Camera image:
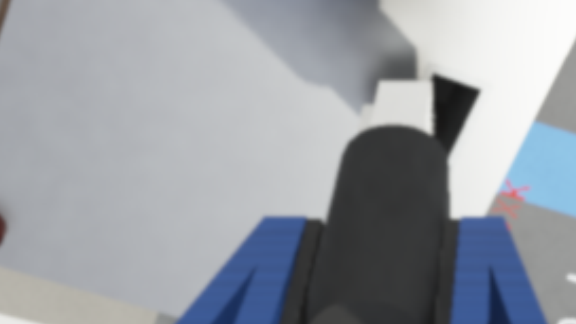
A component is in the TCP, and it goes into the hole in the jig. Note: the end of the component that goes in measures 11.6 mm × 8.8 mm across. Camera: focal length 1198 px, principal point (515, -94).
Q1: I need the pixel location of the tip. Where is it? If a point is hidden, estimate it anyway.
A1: (407, 120)

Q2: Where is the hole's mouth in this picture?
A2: (440, 117)

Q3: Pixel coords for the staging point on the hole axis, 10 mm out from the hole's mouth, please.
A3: (442, 159)

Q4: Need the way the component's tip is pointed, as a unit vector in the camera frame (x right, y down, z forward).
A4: [0.00, -0.36, 0.93]

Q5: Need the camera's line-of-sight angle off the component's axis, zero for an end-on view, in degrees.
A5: 32

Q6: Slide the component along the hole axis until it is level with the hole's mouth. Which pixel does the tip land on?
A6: (407, 104)

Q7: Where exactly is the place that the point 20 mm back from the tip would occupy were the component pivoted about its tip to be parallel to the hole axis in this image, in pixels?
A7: (405, 214)

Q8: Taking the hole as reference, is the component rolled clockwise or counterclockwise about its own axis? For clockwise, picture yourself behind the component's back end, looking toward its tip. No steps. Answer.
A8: Counterclockwise

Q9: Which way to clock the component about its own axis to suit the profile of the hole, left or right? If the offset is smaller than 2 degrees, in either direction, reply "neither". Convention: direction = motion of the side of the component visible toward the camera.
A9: Right

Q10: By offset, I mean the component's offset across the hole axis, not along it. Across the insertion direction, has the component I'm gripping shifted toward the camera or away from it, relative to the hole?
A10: It has shifted toward the camera.

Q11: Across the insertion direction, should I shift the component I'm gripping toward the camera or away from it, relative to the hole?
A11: I should shift it away from the camera.

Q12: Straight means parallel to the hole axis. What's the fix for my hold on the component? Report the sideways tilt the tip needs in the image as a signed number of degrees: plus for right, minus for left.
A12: -4°

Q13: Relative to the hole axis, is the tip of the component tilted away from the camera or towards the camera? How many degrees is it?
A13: 0 degrees
